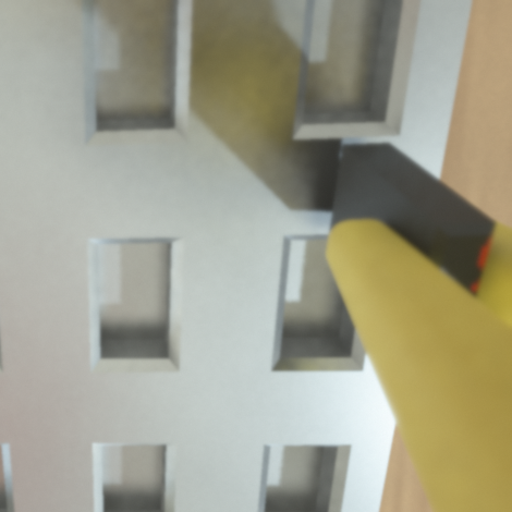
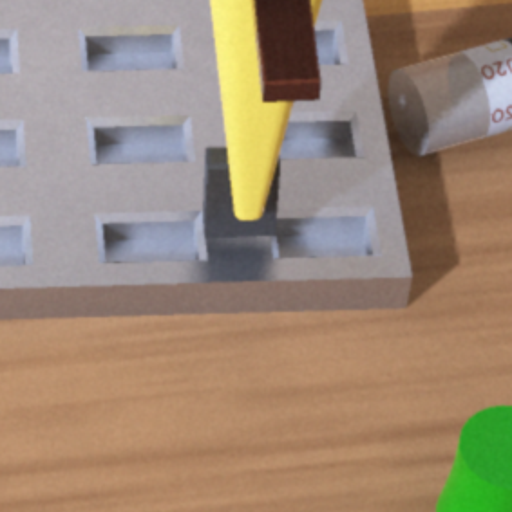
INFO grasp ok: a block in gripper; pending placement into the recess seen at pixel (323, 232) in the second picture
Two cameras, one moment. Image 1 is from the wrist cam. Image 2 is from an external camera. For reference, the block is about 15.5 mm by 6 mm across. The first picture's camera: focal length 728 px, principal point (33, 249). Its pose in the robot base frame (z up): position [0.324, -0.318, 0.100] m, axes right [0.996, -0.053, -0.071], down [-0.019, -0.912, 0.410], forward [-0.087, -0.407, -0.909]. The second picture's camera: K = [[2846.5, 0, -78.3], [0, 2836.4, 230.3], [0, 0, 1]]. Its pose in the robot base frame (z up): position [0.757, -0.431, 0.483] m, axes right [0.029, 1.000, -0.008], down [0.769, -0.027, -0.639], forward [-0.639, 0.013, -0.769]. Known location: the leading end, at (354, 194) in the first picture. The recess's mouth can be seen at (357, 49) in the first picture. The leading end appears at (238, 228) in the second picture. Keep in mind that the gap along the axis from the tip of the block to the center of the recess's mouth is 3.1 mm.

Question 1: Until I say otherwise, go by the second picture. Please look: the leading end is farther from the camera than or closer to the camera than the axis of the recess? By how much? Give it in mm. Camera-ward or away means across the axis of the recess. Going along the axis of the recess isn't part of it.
closer, 5.0 mm
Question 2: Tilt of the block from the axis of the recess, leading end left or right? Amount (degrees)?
right, 2°
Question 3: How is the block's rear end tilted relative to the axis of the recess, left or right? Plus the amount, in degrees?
left, 2°
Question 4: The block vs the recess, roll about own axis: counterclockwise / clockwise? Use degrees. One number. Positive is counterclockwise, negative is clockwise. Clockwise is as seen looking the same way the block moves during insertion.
-1
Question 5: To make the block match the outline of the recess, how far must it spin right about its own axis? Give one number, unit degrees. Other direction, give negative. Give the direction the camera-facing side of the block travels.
+1
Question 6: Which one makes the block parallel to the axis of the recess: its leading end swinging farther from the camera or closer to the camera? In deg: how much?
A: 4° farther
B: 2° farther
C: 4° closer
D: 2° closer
C
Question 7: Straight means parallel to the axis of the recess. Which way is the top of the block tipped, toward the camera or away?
toward
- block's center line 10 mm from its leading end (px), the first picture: (385, 225)
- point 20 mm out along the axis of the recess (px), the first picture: (420, 79)
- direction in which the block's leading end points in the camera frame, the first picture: [0.00, -0.45, 0.89]
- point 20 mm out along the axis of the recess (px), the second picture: (333, 172)
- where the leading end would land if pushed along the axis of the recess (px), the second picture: (237, 237)
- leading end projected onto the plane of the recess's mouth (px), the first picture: (346, 187)
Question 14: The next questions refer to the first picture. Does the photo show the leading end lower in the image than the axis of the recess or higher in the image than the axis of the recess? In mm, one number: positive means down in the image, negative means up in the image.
+19.0
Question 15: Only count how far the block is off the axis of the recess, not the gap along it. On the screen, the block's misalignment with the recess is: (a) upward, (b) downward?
(b) downward
